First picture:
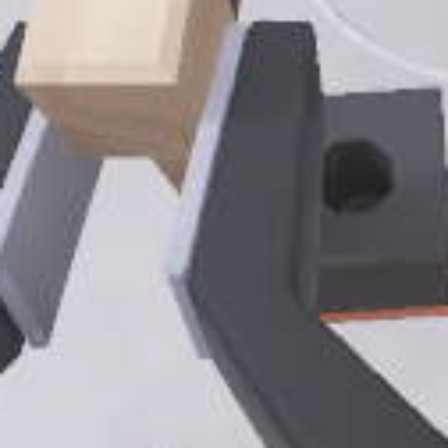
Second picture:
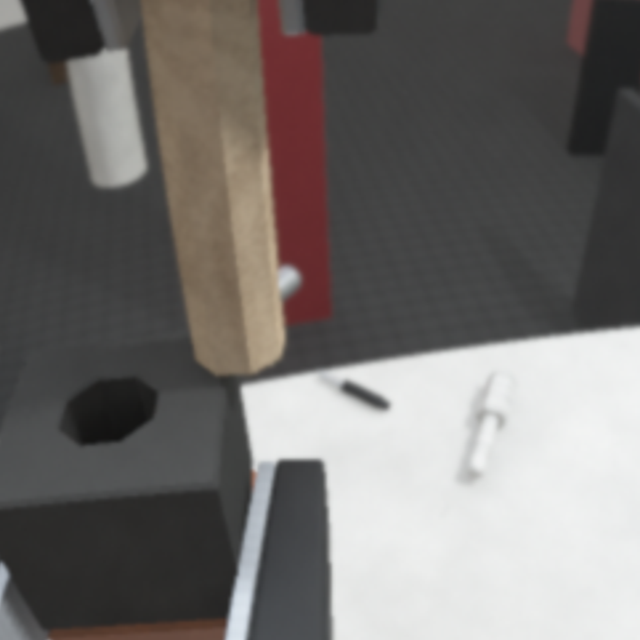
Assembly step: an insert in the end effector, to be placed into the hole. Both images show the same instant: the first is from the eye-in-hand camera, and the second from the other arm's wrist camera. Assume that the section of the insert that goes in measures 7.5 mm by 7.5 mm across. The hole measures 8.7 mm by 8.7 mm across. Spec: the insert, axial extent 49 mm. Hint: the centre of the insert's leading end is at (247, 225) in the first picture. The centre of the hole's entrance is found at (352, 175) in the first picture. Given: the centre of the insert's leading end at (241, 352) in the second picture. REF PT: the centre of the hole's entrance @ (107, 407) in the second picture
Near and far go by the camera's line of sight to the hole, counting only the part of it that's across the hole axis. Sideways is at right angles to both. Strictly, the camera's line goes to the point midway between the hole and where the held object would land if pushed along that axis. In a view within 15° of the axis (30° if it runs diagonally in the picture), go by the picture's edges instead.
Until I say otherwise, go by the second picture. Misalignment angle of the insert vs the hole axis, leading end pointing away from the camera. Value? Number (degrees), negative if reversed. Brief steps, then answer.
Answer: Leading end at (241, 352)
30 mm back along its center line: (201, 14)
If it were straight, that would be at (199, 18)
The difference has a component of 4.2 px away from the camera
At about 3.08 px/mm, that's 4.2 / 3.08 = 1.4 mm
Its tail end leans asin(1.4 / 30) = 3° that way, so its leading end points towards the camera
Answer: -3
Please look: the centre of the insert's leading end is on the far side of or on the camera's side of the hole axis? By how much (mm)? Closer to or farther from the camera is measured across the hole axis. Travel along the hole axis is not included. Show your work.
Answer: The second picture: leading end at (241, 352), hole at (107, 407)
The first picture: leading end at (247, 225), hole at (352, 175)
Let g be the gap along the axis, d the offset away from the second picture's camera, and s the offset to the right in the second picture
s ≈ 12.5 mm
In the second picture it looks 0.9 mm out along the axis: 0.79 g + 0.61 d - 0.07 s = 0.9
In the first picture it looks -2.1 mm out along the axis: 0.4 g - 0.91 d - 0.02 s = -2.1
Solving: g = 0.5 mm, d = 2.3 mm
Answer: Far side, 2.3 mm
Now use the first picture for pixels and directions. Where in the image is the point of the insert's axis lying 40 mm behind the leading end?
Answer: (141, 60)
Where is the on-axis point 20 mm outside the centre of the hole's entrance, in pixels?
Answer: (329, 91)
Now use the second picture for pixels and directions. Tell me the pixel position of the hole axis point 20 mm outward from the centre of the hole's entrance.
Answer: (48, 200)
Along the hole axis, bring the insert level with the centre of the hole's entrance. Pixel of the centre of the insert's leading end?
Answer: (241, 357)
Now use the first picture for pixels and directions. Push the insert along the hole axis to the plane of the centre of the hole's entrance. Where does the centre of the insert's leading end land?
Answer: (248, 227)
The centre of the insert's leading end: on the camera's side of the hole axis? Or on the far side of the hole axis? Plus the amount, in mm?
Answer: Camera's side, 0.8 mm
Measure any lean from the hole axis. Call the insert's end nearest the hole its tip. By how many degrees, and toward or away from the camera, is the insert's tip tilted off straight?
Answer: 3 degrees, away from the camera.
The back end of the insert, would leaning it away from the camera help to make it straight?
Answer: Yes
